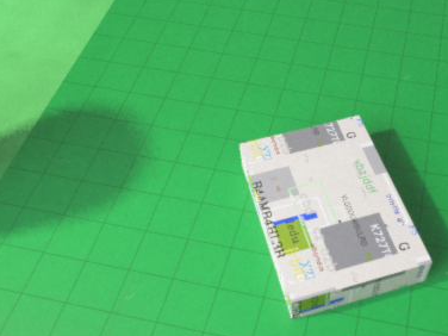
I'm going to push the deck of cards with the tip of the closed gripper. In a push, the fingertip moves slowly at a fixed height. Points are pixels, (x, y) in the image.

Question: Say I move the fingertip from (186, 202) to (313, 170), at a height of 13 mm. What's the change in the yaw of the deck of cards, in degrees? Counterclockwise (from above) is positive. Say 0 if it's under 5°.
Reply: -31
